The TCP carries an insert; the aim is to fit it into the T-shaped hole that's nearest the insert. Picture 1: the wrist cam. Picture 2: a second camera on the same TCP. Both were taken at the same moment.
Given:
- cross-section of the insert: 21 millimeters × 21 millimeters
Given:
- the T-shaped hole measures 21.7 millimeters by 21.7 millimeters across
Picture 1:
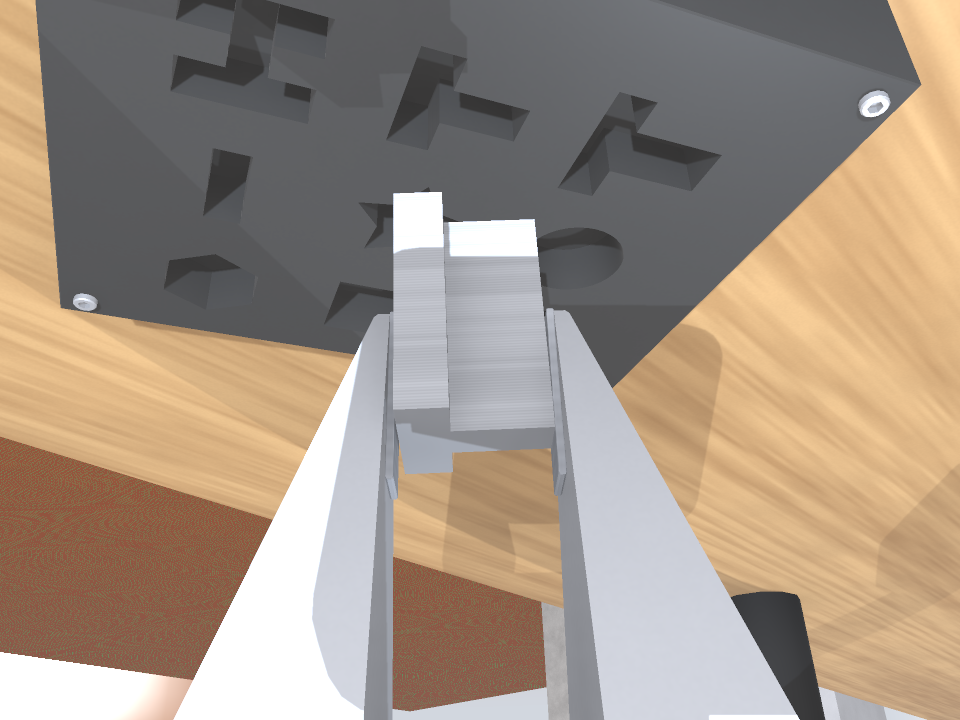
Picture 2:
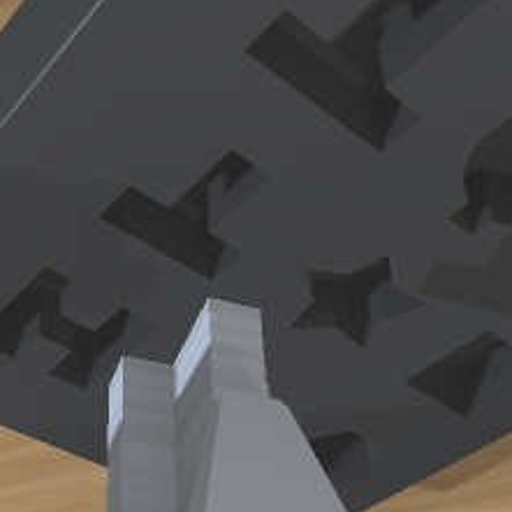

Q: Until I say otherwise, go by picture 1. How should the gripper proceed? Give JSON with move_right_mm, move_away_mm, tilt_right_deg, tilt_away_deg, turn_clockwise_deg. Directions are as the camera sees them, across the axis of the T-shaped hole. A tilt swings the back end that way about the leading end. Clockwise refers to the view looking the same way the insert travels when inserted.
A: {"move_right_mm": 0.0, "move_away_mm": -0.1, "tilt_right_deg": -1, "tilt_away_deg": -1, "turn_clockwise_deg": 20}
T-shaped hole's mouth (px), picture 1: x=463, y=111
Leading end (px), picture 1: x=466, y=235
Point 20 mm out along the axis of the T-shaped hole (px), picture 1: x=465, y=200
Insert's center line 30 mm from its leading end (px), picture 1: x=474, y=407
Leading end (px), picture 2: x=206, y=354
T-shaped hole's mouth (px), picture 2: x=202, y=208
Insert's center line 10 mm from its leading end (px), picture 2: x=208, y=415
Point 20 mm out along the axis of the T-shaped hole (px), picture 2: x=204, y=314
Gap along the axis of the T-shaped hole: 27 mm
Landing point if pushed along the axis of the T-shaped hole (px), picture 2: x=202, y=209
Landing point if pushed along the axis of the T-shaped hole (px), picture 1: x=463, y=111
